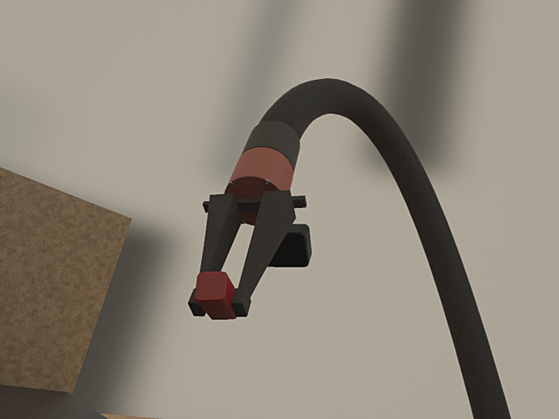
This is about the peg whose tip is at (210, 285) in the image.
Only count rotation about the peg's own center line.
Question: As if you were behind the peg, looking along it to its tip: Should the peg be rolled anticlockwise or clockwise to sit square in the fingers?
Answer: anticlockwise
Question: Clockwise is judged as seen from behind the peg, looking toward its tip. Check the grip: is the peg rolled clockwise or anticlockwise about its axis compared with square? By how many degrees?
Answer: 4 degrees clockwise
